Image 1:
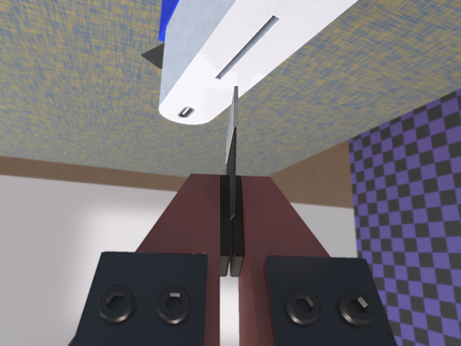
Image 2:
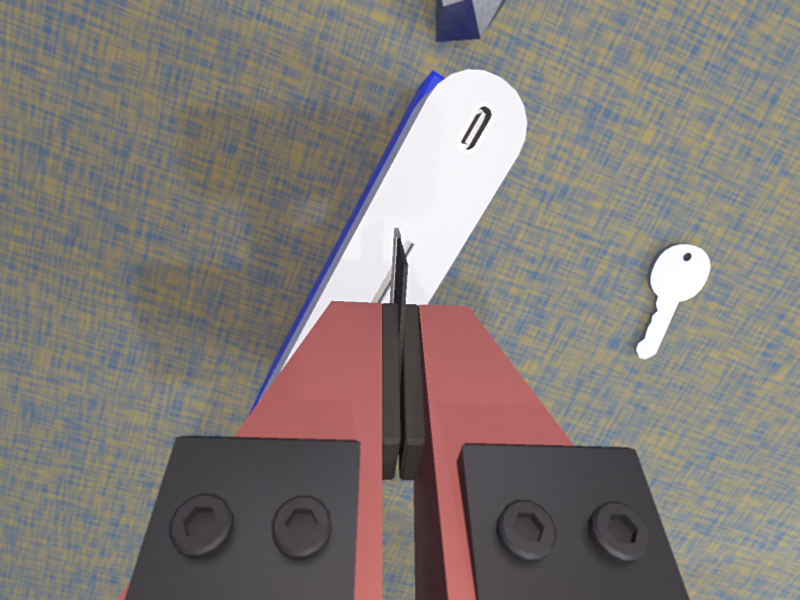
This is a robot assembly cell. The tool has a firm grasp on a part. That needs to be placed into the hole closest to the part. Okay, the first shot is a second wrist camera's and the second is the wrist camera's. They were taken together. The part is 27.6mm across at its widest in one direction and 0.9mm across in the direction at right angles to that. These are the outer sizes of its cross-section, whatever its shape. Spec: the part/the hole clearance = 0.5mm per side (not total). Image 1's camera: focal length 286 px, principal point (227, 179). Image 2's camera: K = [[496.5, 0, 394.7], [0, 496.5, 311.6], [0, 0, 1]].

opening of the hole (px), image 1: (242, 53)
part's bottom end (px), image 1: (231, 113)
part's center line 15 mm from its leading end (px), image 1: (230, 166)
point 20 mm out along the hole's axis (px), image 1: (241, 122)
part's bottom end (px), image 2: (392, 299)
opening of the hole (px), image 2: (378, 297)
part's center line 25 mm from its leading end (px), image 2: (398, 352)
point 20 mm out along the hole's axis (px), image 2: (379, 330)
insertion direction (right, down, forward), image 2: [-0.04, -0.32, 0.94]
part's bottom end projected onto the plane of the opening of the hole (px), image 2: (389, 278)
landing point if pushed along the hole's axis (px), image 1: (232, 63)

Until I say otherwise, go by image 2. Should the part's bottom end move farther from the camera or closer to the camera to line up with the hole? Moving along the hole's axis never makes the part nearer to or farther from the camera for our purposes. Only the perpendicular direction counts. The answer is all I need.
farther

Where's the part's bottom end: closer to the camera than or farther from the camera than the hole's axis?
closer

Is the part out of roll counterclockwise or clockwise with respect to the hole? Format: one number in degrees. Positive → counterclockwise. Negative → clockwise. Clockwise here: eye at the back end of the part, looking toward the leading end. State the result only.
26.1

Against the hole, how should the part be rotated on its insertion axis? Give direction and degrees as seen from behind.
Clockwise 26.1°

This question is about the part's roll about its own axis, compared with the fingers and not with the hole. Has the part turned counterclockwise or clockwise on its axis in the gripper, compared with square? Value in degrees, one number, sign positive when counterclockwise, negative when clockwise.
0.0

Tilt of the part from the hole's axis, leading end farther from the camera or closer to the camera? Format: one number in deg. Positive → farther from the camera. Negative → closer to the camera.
0.0

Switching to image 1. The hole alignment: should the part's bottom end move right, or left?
right

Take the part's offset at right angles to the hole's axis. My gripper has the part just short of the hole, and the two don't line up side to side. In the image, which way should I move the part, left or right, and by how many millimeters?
Right, 2.7 mm

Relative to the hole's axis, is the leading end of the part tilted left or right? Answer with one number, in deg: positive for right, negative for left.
0.0
